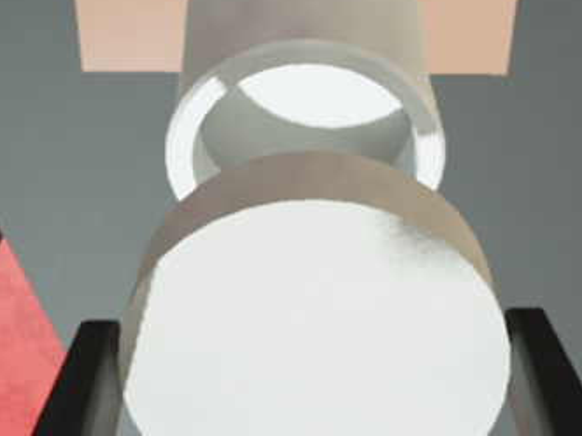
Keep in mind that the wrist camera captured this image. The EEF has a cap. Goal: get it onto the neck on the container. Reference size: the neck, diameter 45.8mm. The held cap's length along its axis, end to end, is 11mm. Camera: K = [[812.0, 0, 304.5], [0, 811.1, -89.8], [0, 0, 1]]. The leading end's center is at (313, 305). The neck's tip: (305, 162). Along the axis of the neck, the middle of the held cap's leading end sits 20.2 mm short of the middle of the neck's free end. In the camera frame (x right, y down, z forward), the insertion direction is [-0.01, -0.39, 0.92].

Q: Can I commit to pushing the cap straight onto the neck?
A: No. Tilt the cap's back end 7° away from the camera, pivoting on its leading end. Shift the cap 0.6 mm left and 9.0 mm toward the camera. Then slide it straight on.
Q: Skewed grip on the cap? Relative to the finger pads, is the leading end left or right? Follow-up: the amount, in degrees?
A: Right, 1°
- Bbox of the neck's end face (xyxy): [171, 48, 439, 262]
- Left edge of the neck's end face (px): (171, 165)
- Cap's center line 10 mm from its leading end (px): (313, 361)
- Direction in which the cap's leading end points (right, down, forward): [0.01, -0.27, 0.96]
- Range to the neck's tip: 13.9 cm
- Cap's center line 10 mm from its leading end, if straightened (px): (315, 367)
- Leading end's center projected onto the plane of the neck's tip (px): (310, 205)
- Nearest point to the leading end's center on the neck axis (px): (308, 258)
